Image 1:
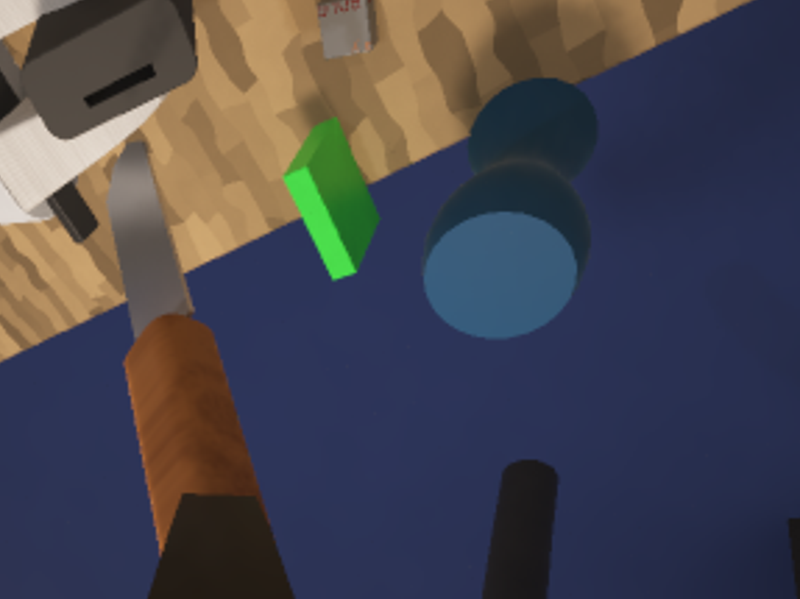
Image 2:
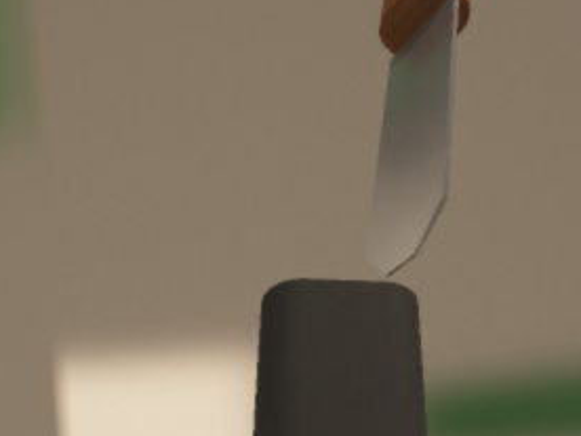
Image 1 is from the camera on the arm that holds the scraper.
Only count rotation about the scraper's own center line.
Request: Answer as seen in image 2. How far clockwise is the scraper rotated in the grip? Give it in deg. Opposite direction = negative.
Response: -31.2

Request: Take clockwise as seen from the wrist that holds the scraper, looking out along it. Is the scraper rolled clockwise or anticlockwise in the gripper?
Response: clockwise

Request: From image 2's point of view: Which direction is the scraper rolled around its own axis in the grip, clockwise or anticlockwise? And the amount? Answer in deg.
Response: 31.2 deg anticlockwise
